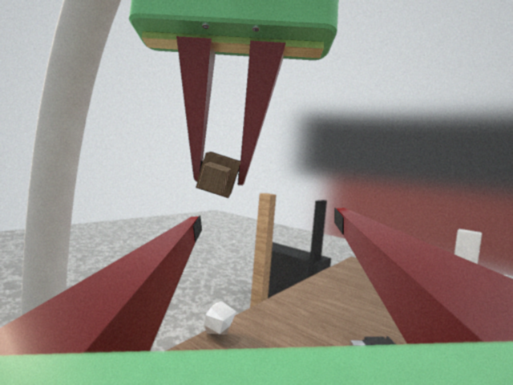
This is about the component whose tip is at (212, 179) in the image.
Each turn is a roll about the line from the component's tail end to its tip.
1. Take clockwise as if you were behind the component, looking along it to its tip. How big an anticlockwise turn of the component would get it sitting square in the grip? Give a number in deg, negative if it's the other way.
-13
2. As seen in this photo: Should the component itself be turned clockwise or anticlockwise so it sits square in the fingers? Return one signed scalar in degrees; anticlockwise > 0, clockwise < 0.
13
